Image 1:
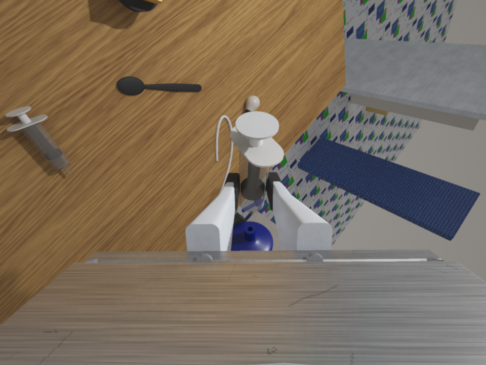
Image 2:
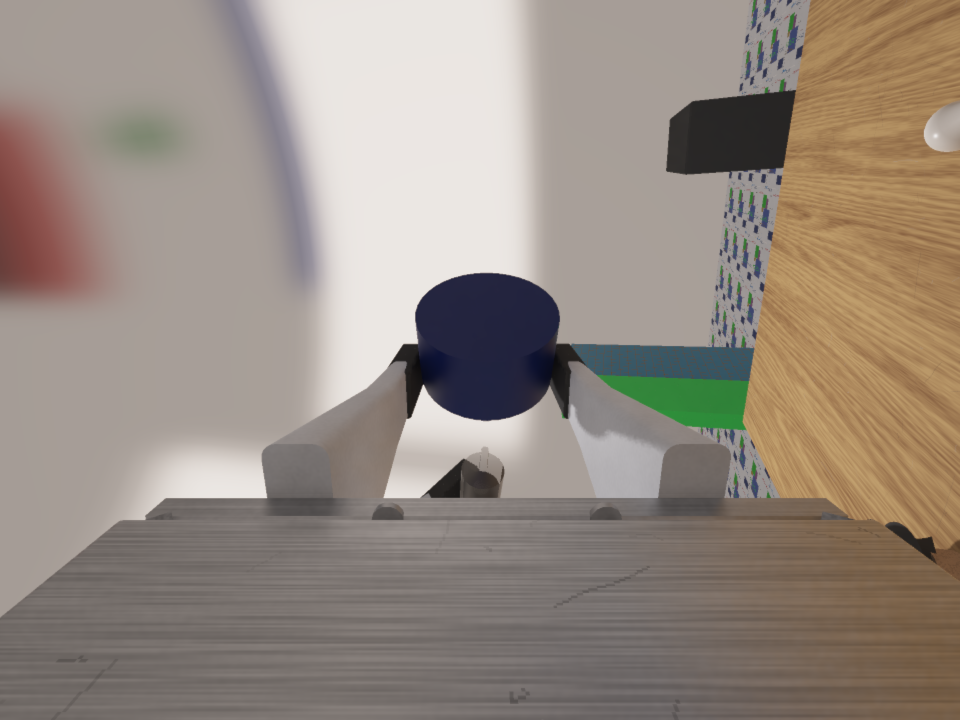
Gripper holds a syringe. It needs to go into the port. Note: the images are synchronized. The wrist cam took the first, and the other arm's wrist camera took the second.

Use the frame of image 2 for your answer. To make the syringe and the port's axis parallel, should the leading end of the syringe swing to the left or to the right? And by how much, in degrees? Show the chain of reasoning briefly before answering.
Leading end at (485, 449)
30 mm back along its center line: (481, 482)
If it were straight, that would be at (484, 482)
The difference has a component of 3.1 px to the left
At about 1.89 px/mm, that's 3.1 / 1.89 = 1.6 mm
Its tail end leans asin(1.6 / 30) = 3° that way, so its leading end points to the right
Answer: Left, 3°
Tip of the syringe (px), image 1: (250, 212)
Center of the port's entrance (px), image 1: (250, 228)
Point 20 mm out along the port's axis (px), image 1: (250, 218)
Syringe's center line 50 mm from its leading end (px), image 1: (253, 178)
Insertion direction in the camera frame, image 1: [0.01, 0.68, 0.74]
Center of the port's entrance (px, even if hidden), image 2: (485, 411)
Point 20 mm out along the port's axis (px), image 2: (485, 438)
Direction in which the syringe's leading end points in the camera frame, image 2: [0.06, -0.73, -0.69]
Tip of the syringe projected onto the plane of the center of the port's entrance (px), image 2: (485, 410)
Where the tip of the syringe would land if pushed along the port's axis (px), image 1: (250, 228)
